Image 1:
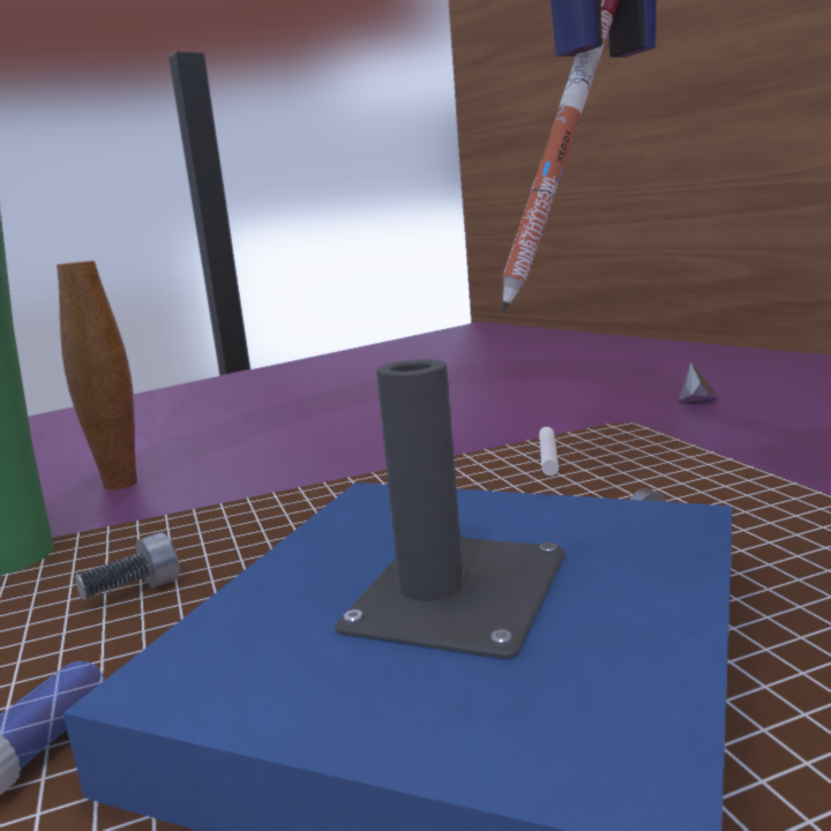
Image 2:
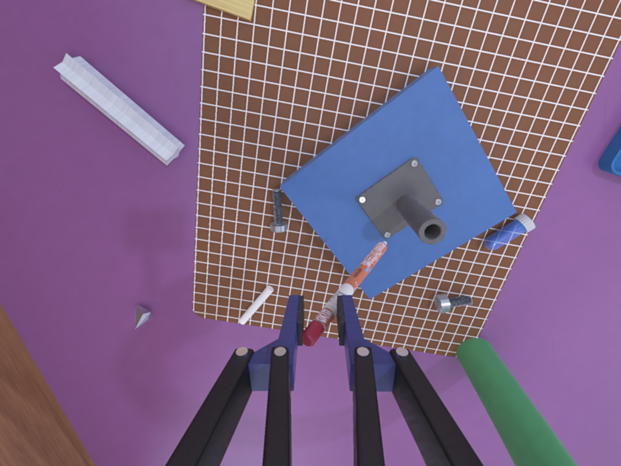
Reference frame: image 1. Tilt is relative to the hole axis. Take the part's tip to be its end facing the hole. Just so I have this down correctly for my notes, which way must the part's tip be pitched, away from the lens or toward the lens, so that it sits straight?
Away
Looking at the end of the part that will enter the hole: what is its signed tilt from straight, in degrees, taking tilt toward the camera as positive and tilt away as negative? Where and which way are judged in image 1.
20°
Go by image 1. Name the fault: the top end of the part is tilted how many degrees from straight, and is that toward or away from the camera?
20 degrees away from the camera
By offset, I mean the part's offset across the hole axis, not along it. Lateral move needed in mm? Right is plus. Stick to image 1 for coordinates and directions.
-31 mm
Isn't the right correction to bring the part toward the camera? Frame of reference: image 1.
Yes
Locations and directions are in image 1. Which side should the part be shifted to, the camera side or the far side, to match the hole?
The camera side, 24 mm.
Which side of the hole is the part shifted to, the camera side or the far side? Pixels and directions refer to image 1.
The far side, 24 mm.
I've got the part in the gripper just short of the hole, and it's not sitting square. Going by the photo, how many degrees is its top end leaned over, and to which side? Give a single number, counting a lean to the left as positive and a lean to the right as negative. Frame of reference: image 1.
-22°
